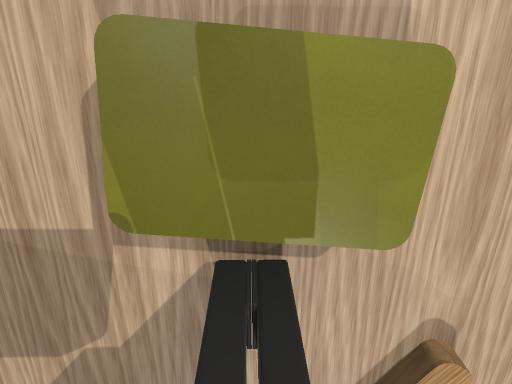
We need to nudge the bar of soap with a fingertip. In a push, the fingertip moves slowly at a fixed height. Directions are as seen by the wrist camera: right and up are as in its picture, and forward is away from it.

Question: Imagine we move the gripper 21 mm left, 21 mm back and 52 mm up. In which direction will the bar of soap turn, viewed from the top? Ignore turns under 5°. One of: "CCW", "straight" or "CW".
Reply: CW

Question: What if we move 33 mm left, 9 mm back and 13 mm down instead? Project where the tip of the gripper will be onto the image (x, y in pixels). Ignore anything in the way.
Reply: (150, 326)
